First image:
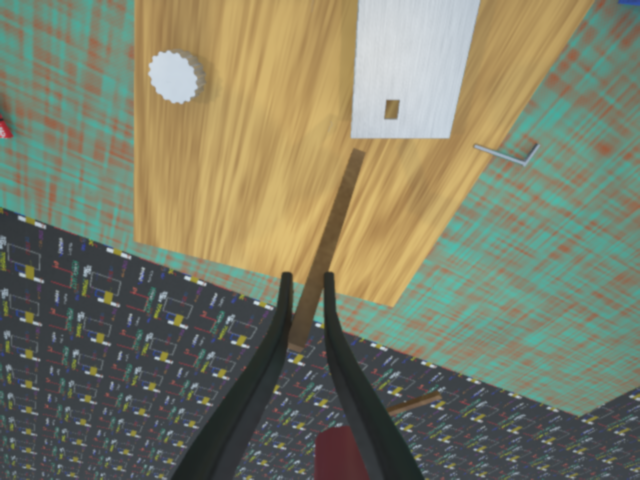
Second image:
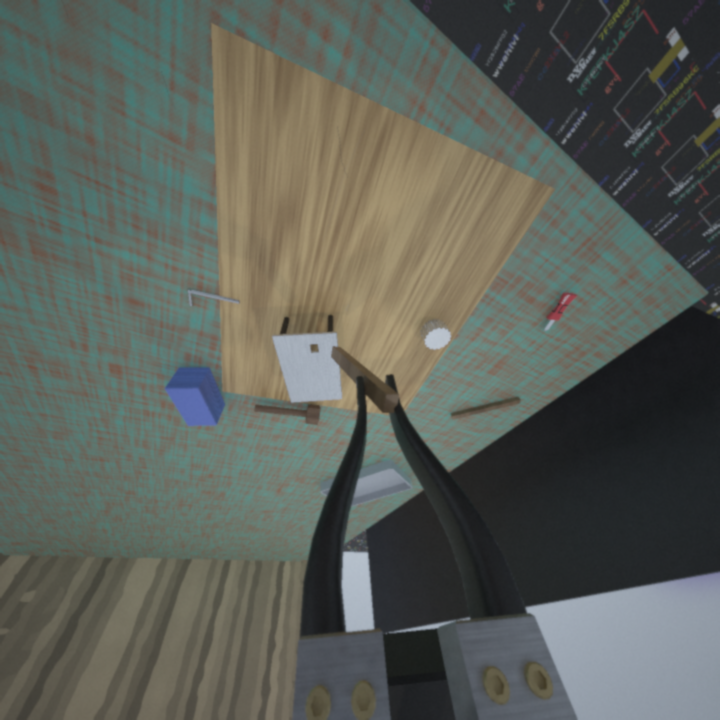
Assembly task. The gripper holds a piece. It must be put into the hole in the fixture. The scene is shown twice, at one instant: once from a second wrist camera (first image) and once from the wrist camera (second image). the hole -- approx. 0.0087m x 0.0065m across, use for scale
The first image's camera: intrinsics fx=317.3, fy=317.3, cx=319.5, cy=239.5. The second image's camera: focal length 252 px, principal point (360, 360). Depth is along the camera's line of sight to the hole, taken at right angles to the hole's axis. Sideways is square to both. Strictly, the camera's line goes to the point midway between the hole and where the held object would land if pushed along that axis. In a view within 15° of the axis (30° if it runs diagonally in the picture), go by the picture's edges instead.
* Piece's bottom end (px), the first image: (356, 156)
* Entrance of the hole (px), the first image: (392, 109)
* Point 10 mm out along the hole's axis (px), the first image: (396, 114)
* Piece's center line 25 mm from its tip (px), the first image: (342, 198)
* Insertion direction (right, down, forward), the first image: [0.01, -0.56, 0.83]
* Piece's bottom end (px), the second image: (335, 351)
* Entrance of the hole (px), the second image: (314, 348)
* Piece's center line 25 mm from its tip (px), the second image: (346, 361)
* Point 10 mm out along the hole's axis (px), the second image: (313, 356)
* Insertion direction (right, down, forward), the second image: [-0.08, -0.65, 0.75]
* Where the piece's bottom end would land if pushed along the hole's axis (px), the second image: (335, 332)
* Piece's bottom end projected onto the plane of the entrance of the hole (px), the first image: (352, 140)
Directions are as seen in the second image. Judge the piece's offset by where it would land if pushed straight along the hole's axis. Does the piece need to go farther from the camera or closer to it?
Farther from the camera, by 16.7 mm.
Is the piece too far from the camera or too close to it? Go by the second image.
Too close to the camera, by 16.7 mm.
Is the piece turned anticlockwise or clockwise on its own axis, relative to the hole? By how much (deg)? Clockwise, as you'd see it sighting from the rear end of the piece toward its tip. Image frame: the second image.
16.4° clockwise
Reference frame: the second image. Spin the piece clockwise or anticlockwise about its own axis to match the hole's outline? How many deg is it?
16.4° anticlockwise
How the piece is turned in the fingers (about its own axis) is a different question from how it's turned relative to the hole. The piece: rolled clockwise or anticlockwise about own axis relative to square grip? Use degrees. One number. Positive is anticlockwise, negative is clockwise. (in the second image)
-12.8
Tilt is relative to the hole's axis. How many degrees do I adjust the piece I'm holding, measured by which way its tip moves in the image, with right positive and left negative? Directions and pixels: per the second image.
12.9°
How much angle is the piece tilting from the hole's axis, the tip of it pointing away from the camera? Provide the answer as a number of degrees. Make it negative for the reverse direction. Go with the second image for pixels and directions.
25.5
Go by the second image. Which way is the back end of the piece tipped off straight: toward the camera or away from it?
The back end is tipped toward the camera.
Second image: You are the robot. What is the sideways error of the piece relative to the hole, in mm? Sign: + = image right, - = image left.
+15.7 mm
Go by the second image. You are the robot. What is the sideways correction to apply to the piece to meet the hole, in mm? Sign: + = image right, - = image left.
-15.7 mm
